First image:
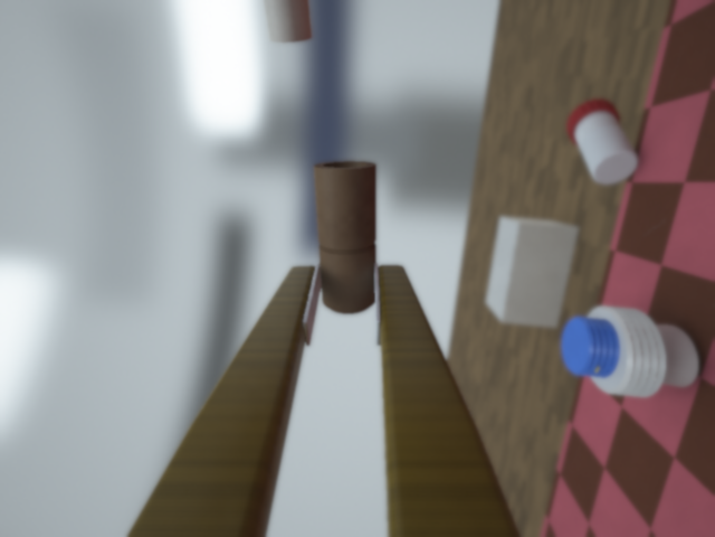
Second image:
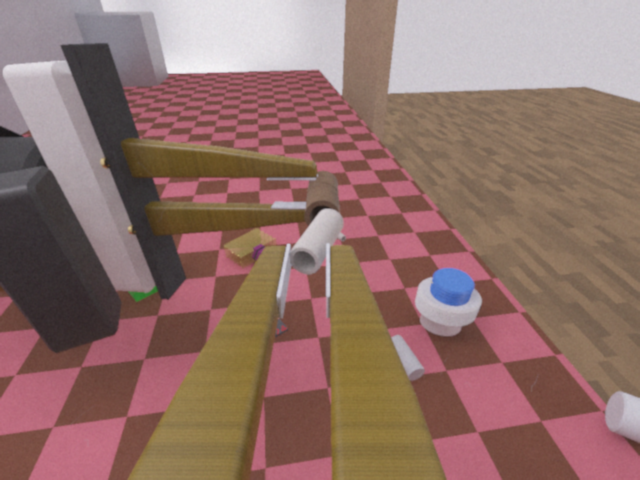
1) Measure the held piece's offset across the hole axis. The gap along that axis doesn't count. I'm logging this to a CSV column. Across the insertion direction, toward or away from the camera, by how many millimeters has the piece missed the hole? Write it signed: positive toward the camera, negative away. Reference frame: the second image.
11
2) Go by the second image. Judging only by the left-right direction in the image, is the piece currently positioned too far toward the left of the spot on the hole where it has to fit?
No
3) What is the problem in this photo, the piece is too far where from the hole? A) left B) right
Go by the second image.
B
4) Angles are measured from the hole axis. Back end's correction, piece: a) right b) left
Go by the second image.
a
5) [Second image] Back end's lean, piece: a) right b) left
b
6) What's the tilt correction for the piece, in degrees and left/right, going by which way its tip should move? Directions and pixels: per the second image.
17.6° left
